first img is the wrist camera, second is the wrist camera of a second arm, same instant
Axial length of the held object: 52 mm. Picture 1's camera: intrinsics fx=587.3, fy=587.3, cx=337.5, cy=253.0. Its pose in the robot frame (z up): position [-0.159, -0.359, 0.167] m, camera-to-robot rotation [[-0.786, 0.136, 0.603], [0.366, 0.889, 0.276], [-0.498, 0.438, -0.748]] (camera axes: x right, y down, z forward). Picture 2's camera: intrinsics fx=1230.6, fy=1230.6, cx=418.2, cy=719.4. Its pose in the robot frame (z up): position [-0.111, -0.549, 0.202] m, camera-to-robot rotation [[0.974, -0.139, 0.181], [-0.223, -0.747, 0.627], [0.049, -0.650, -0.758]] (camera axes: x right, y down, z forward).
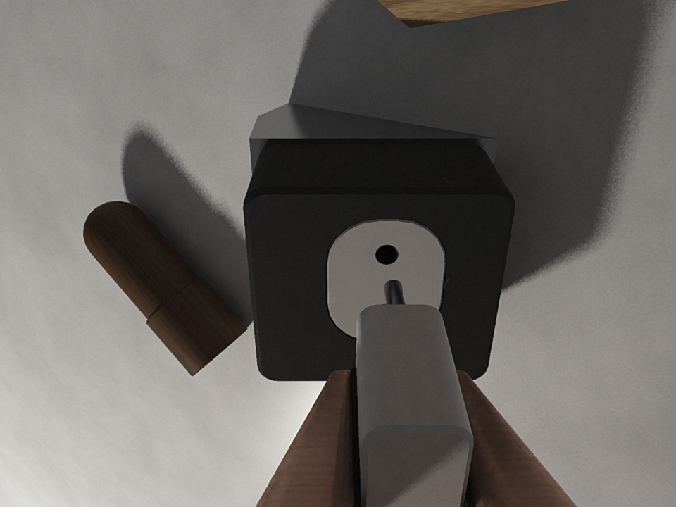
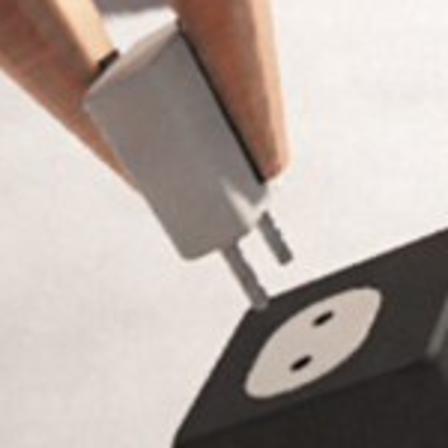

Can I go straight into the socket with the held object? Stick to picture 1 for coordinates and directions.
Yes. It's lined up and straight, so slide it straight in.
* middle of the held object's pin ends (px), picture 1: (391, 317)
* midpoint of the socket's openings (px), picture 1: (385, 284)
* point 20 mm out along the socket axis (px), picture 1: (391, 329)
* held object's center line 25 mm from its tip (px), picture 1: (400, 387)
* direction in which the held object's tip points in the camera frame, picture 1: [0.00, -0.50, 0.86]
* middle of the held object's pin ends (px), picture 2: (275, 282)
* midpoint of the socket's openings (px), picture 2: (312, 340)
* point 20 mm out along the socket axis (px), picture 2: (266, 263)
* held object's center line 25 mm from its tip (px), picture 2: (213, 178)
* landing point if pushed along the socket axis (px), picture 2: (310, 342)
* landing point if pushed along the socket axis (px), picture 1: (386, 283)

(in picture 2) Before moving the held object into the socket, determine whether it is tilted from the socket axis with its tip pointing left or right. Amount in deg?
0 degrees
